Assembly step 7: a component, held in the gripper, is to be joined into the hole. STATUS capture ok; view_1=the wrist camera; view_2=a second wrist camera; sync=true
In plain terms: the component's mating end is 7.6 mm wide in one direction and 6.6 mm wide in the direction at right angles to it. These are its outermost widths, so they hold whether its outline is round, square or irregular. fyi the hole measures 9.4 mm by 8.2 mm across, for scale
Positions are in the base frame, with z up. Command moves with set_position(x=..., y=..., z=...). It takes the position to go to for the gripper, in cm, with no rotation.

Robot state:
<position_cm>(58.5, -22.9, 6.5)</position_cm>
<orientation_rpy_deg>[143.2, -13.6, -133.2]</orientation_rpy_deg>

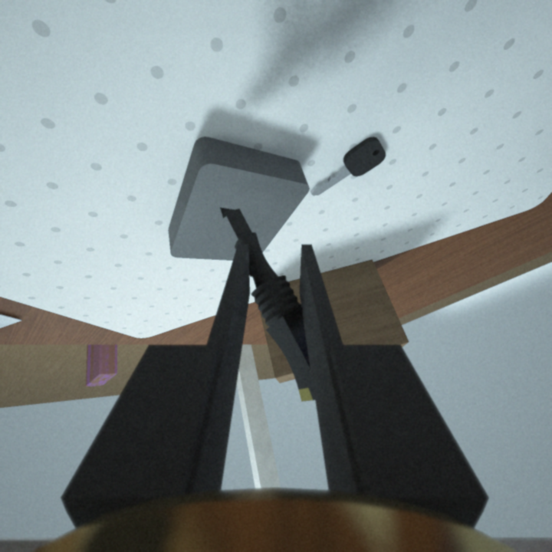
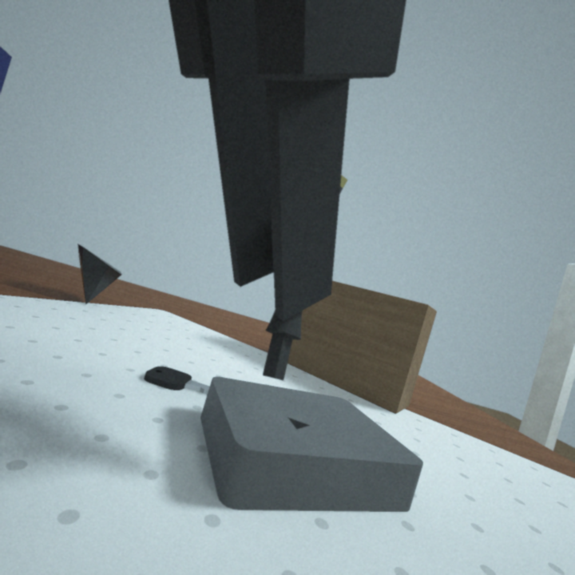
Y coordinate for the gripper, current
-22.9 cm
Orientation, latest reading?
[143.2, -13.6, -133.2]
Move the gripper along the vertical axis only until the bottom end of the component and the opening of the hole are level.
set_position(x=58.5, y=-22.9, z=4.7)
